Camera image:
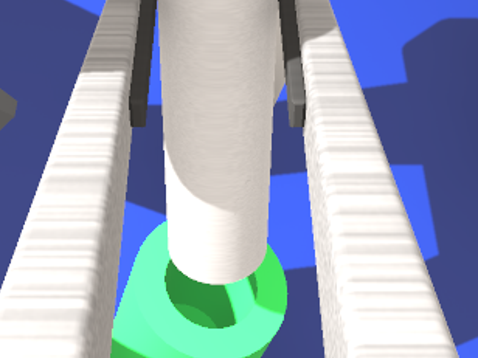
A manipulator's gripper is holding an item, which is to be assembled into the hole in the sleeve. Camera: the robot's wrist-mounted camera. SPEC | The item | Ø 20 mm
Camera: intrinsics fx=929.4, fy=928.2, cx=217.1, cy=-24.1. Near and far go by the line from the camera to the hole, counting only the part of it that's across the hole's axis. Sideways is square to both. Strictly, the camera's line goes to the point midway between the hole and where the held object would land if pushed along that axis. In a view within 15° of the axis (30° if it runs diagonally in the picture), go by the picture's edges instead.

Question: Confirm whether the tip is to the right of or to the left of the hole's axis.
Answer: left
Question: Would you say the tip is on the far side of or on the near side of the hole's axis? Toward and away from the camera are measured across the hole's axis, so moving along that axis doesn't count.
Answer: near side
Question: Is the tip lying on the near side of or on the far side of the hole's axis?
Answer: near side
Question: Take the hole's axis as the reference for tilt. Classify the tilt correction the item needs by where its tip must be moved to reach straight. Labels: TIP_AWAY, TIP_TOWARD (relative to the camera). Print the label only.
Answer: TIP_AWAY
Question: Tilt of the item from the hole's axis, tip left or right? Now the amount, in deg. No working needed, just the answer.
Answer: right, 16°
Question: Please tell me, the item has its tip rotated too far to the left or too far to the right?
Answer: Too far to the right.
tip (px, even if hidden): (217, 247)
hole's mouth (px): (211, 282)
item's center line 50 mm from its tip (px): (217, 57)
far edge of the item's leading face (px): (233, 217)
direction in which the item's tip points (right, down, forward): [0.00, 0.83, 0.56]
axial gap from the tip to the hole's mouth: 15.3 mm
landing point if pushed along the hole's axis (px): (201, 283)
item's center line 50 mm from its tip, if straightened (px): (286, 100)
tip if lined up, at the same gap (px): (228, 247)
